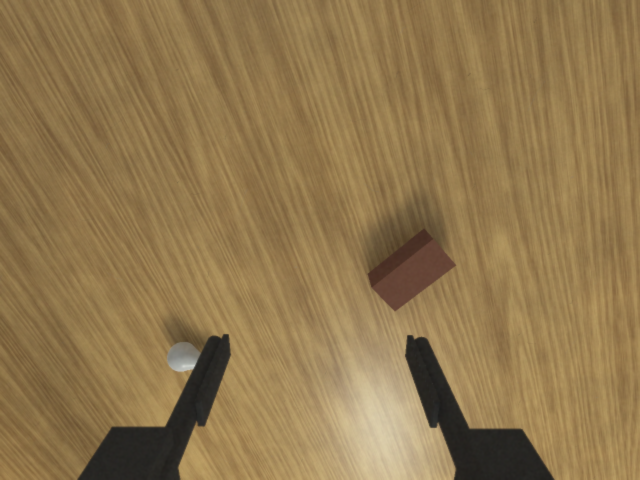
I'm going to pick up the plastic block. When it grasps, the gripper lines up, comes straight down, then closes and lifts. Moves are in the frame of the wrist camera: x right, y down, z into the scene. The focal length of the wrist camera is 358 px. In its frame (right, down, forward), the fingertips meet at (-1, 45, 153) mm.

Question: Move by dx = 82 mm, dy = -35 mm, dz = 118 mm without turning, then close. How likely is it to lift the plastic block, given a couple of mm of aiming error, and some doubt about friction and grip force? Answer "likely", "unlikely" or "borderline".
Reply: borderline
